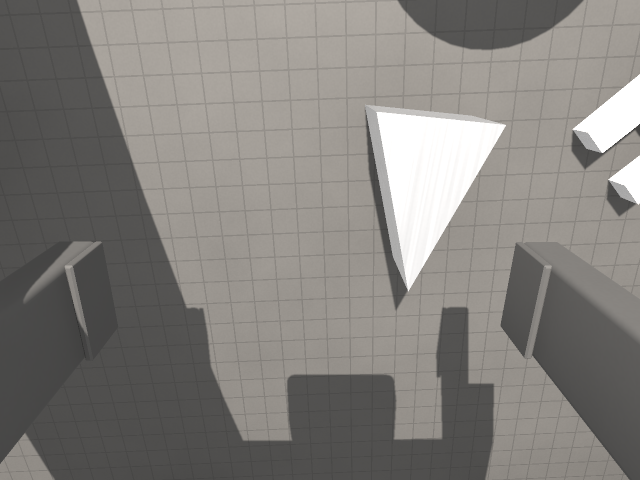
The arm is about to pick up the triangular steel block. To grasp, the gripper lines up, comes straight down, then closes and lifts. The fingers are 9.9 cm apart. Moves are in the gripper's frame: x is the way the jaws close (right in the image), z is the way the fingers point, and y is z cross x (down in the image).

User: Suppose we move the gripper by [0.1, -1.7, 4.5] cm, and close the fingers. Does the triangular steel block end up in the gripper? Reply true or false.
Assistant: false

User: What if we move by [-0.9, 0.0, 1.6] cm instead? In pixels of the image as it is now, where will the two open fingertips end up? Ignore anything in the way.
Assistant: [101, 258] and [451, 258]

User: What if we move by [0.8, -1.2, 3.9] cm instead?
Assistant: [183, 195] and [486, 196]

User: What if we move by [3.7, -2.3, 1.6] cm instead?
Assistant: [262, 181] and [631, 182]

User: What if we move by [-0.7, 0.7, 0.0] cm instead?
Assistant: [87, 312] and [474, 311]
